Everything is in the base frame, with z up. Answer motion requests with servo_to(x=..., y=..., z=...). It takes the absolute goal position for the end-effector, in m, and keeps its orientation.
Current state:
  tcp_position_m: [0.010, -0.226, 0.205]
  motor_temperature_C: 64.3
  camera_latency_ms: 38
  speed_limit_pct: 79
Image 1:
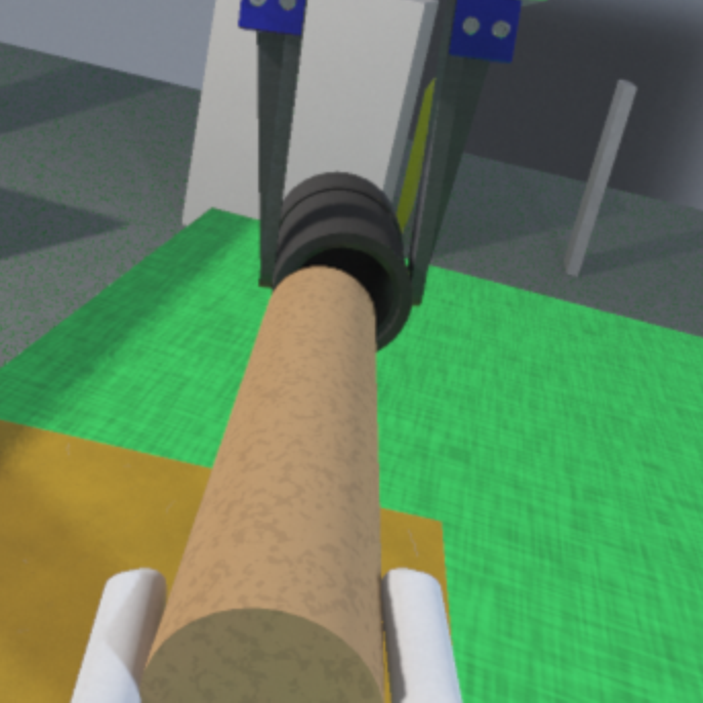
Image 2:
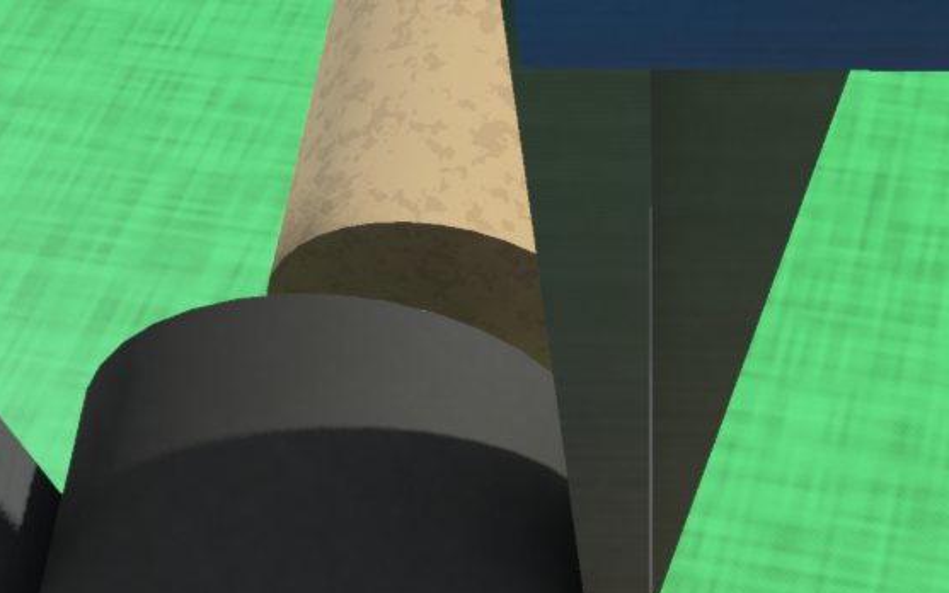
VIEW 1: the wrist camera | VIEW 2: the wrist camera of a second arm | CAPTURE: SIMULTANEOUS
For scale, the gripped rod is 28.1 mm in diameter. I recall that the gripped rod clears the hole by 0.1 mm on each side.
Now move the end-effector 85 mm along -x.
servo_to(x=-0.075, y=-0.226, z=0.205)

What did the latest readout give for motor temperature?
64.3 C
